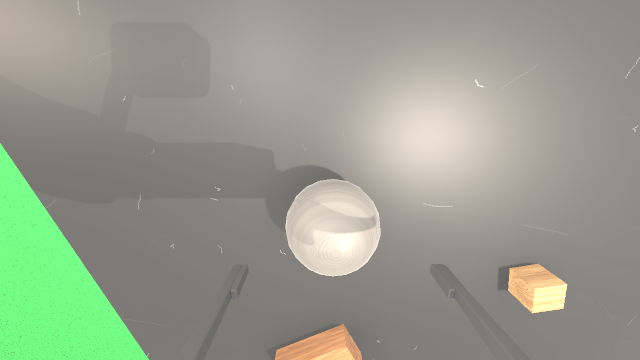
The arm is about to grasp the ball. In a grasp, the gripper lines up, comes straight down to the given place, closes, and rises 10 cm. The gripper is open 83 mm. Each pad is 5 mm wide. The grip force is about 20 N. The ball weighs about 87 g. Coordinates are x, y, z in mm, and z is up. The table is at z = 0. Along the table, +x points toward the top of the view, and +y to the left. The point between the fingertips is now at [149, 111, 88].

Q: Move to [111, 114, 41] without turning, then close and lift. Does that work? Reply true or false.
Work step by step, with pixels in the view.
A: Open fingertips: [269, 269] and [387, 269]
Their height above the table: 41 mm
Way in: clear.
The fingers overlap it by 9 mm from their tips.
They only catch its edge, so the first finger pushes it aside.
Answer: false
